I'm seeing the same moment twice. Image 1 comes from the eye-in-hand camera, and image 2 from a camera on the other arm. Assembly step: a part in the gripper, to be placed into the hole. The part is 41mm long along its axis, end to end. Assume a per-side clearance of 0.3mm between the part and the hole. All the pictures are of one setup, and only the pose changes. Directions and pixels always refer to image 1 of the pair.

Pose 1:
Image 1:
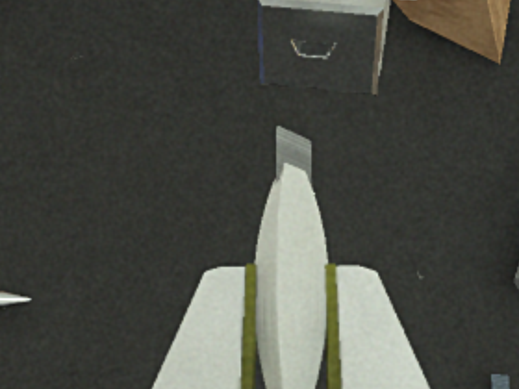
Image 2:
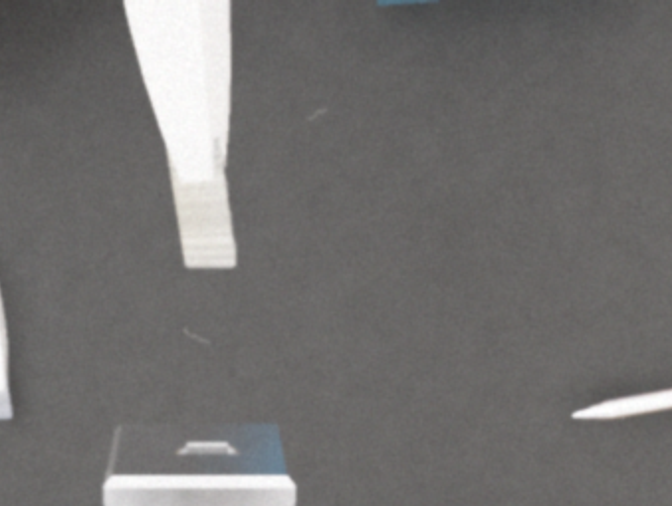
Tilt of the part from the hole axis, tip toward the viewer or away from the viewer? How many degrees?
3° away
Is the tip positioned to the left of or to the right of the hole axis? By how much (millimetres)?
0 mm
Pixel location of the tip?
[290, 137]
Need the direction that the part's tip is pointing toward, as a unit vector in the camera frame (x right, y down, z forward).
[-0.01, -0.72, 0.69]

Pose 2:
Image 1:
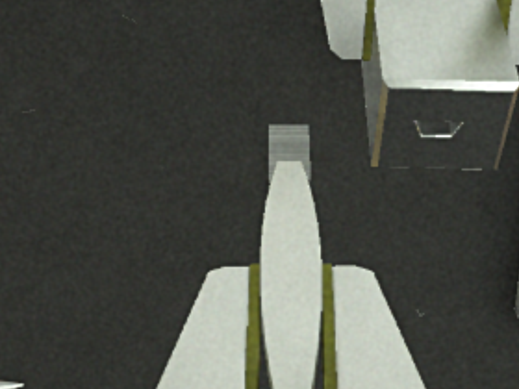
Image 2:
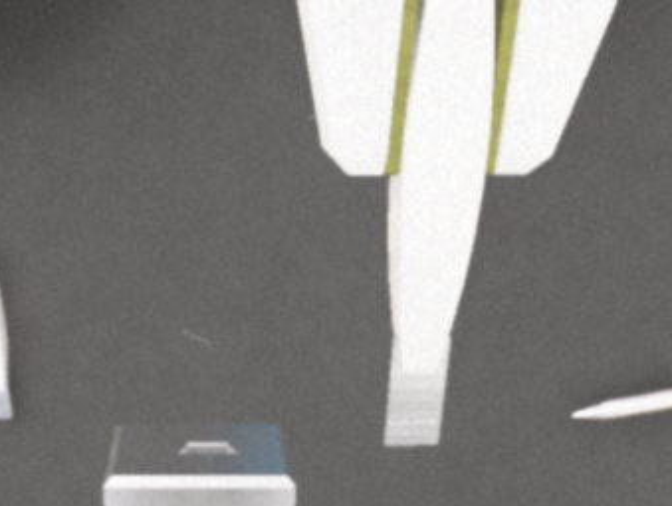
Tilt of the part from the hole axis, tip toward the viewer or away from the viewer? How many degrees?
2° toward
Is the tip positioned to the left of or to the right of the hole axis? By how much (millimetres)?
19 mm left
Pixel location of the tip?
[288, 129]
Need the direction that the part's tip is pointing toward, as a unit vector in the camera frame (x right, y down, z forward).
[-0.02, -0.76, 0.65]

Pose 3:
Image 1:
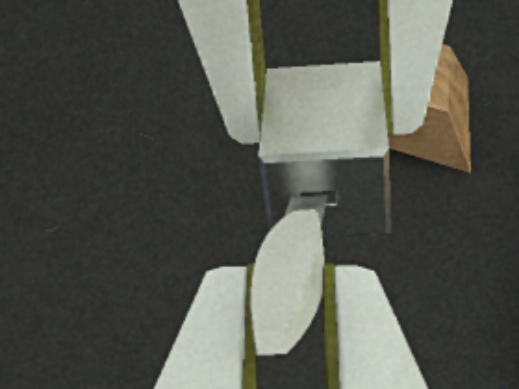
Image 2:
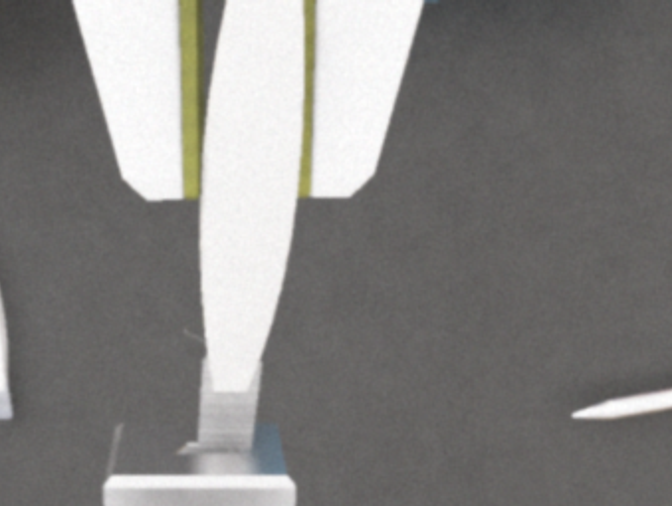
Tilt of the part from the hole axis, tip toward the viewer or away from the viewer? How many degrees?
18° away
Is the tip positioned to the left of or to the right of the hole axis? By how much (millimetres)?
1 mm left
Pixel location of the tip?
[310, 201]
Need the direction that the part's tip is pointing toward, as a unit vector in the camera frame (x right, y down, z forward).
[0.09, -0.37, 0.93]
